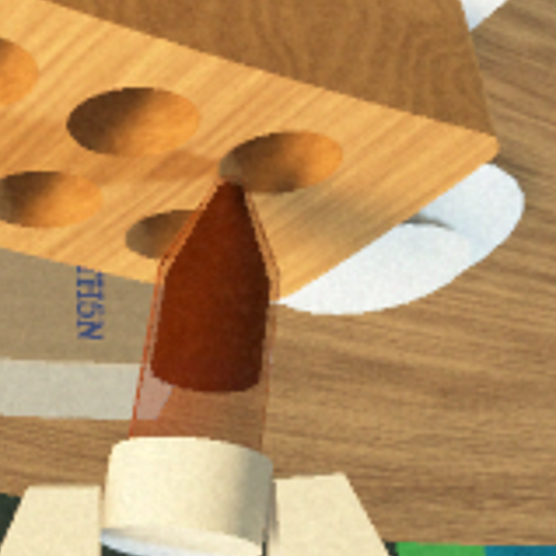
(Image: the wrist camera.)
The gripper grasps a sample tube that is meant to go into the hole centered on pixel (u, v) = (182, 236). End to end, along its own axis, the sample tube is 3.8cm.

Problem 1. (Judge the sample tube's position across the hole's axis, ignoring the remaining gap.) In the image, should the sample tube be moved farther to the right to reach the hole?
No
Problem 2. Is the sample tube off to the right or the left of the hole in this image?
The right
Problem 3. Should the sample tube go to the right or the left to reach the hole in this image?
The left
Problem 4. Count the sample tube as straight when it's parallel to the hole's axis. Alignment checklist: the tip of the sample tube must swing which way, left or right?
left
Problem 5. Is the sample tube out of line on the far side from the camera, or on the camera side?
On the camera side, 13.6 mm.
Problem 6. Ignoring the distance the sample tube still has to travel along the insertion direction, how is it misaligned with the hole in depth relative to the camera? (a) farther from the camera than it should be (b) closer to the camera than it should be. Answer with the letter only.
b
